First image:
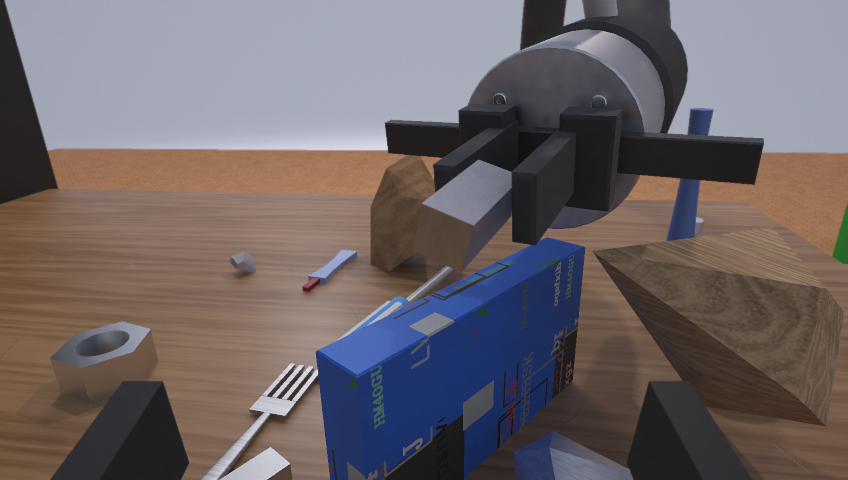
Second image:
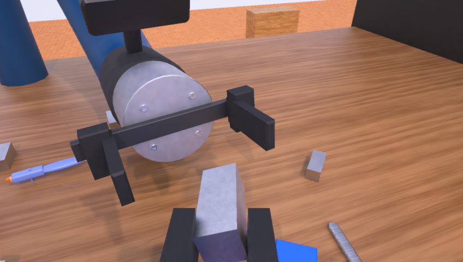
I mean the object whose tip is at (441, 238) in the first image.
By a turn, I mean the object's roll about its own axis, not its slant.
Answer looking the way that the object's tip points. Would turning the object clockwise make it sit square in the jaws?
yes
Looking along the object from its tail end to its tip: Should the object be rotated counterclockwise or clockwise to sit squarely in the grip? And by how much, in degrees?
clockwise, 16°
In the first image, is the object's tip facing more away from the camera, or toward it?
toward
